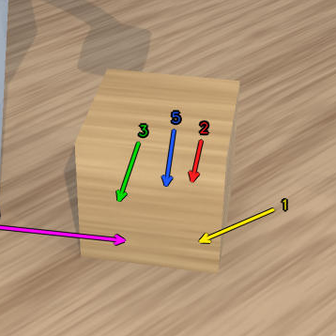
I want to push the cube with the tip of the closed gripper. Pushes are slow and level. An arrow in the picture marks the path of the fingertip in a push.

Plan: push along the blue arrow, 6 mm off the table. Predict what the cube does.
It slides along with almost no turn.

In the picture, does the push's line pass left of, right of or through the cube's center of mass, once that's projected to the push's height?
Through it

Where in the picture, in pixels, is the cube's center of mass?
[160, 168]

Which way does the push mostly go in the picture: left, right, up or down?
down
